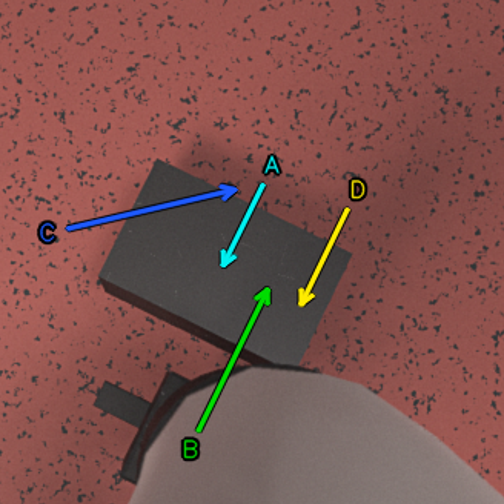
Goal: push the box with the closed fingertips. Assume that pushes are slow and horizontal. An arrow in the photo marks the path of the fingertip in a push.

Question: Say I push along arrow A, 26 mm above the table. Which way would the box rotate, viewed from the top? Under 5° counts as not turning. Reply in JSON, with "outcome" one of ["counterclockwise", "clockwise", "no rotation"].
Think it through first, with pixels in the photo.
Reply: The push goes from (262, 185) to (223, 265).
In the photo, it goes mostly down.
The center of mass is at (218, 274).
The push's line passes through the center of mass.
Pushing down, through the center of mass, slides it with almost no turn.
Answer: {"outcome": "no rotation"}
